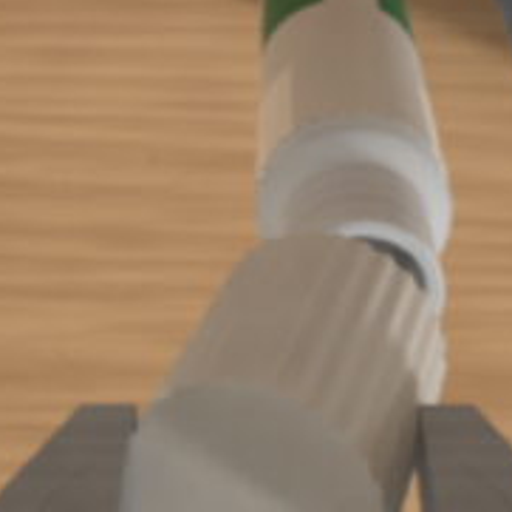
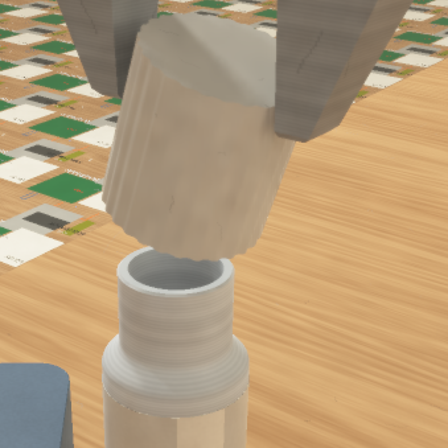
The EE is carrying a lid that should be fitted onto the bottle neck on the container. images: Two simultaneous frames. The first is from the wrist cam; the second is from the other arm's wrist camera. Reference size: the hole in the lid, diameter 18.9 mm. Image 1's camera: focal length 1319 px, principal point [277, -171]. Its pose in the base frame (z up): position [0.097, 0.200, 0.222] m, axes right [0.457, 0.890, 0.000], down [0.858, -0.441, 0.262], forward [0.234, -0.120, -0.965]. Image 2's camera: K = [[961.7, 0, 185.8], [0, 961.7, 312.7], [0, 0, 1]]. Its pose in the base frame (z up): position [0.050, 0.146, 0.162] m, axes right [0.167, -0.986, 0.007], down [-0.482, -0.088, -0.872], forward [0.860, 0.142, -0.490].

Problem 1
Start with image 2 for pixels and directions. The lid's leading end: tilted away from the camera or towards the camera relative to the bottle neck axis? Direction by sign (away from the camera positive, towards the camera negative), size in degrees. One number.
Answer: +12

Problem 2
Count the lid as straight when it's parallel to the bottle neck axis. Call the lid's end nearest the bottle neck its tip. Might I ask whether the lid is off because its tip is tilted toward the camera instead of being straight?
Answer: No

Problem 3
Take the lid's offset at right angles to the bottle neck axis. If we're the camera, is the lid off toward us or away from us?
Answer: toward us

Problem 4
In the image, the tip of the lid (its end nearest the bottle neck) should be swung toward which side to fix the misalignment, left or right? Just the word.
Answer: right
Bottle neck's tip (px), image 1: [362, 296]
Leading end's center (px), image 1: [330, 337]
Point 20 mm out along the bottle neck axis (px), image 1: [375, 425]
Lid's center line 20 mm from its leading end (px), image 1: [266, 476]
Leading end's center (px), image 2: [182, 207]
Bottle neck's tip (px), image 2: [175, 267]
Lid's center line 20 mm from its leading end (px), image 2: [220, 82]
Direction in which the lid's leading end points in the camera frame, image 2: [-0.24, 0.73, 0.64]
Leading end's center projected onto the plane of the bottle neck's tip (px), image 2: [182, 283]
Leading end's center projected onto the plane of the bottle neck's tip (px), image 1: [325, 266]

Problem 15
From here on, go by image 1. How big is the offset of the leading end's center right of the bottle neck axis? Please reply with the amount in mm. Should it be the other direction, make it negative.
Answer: -3.7

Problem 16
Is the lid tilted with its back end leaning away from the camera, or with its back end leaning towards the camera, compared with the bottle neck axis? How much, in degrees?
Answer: Towards, 3°

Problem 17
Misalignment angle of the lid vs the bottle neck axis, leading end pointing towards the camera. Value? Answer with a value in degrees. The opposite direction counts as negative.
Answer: -3

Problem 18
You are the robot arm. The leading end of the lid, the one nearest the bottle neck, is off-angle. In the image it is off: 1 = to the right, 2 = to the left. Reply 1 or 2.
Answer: 1

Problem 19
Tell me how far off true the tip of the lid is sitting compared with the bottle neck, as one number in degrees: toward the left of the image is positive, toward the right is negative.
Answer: -18°
